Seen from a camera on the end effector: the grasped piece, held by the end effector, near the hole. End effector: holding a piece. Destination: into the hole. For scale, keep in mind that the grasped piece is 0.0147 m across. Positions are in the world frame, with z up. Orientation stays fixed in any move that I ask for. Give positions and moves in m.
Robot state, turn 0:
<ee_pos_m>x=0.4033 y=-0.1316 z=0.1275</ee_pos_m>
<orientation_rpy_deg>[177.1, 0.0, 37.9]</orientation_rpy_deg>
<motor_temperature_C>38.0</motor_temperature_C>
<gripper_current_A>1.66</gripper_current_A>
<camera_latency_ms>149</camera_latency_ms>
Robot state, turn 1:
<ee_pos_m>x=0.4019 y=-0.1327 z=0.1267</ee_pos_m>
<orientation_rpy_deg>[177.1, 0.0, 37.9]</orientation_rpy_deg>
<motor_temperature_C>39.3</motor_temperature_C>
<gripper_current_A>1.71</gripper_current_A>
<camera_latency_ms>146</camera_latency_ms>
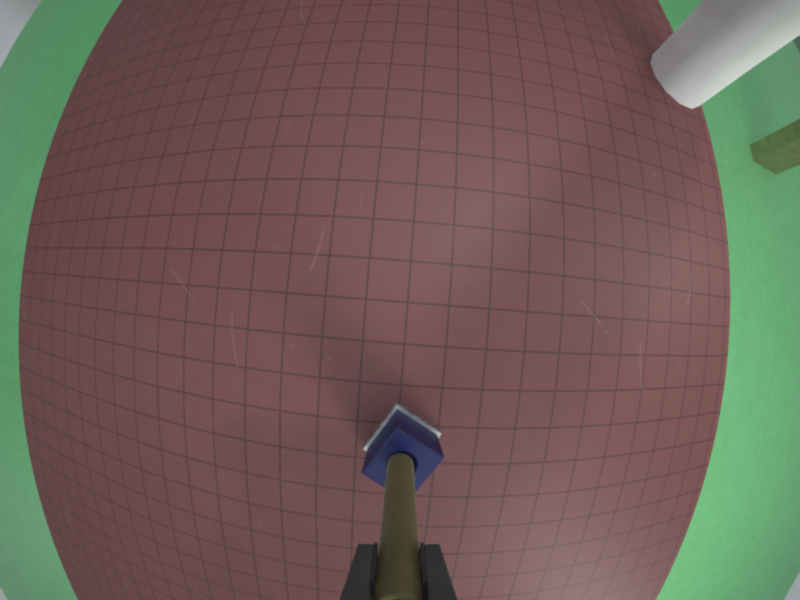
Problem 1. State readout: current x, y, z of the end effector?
x=0.4019 y=-0.1327 z=0.1267
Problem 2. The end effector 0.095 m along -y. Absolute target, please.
x=0.4019 y=-0.2277 z=0.1267
